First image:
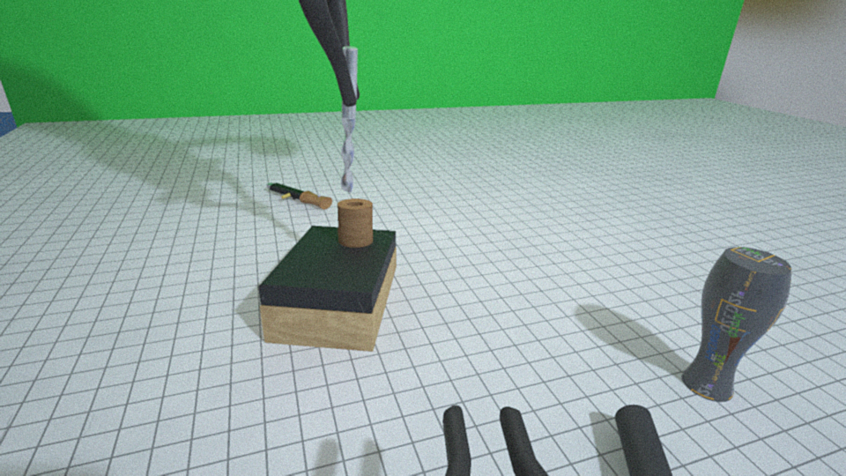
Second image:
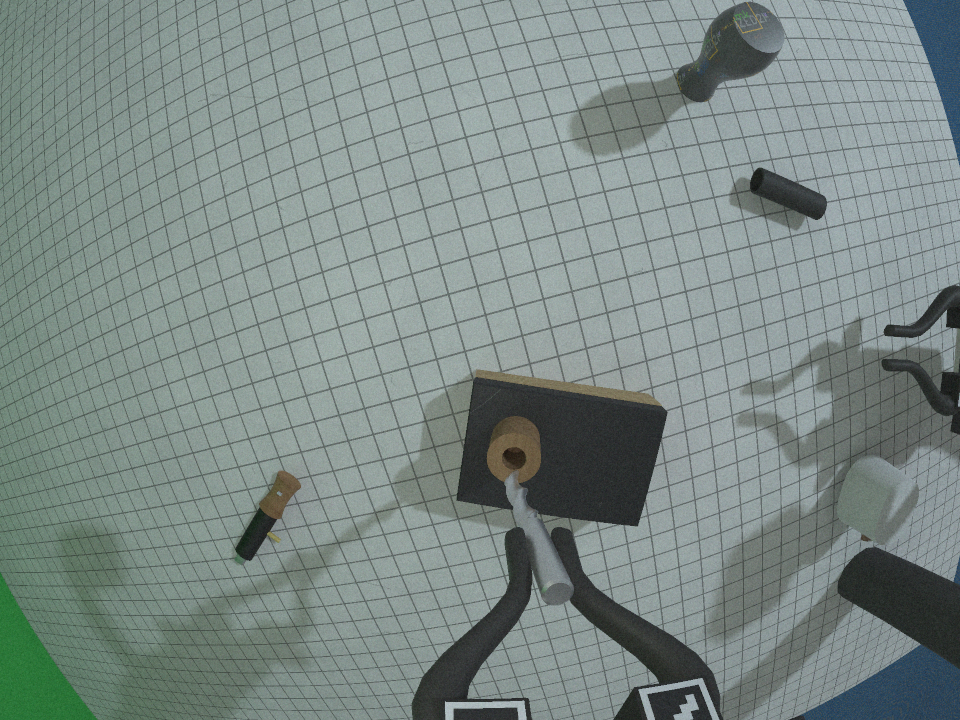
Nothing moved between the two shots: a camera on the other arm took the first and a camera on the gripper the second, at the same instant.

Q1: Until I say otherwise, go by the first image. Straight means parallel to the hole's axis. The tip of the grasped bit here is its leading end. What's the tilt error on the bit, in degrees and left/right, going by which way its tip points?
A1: 3° left
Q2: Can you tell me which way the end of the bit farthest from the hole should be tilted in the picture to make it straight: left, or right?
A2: Left
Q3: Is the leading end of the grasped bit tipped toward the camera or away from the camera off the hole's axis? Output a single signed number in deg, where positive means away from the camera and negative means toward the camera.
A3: 10
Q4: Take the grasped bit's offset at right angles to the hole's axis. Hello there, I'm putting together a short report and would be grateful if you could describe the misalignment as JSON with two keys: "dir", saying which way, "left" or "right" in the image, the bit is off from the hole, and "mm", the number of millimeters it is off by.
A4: {"dir": "left", "mm": 5.0}
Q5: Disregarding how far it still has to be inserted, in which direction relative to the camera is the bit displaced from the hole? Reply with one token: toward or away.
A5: away
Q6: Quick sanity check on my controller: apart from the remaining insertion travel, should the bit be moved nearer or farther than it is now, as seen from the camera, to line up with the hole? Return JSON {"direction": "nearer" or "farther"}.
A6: {"direction": "nearer"}
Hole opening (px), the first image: [355, 203]
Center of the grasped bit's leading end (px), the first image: [346, 190]
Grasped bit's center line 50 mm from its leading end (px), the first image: [348, 111]
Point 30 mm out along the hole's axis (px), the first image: [354, 156]
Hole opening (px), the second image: [513, 458]
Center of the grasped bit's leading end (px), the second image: [511, 478]
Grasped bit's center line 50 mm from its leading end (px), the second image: [533, 532]
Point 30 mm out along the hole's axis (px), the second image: [511, 488]
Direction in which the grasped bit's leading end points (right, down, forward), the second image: [-0.07, -0.10, 0.99]
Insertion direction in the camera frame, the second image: [0.10, -0.16, 0.98]
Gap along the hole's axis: 8.6 mm
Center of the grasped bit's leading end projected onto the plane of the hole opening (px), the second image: [512, 470]
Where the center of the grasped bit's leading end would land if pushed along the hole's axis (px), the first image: [347, 203]
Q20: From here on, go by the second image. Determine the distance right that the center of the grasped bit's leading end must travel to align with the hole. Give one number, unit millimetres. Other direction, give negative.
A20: 0.2
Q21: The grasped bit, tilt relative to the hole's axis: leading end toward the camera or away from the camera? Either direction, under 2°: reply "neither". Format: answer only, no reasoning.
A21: Away
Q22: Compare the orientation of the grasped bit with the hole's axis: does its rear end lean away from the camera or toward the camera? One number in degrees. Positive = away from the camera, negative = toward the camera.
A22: -4
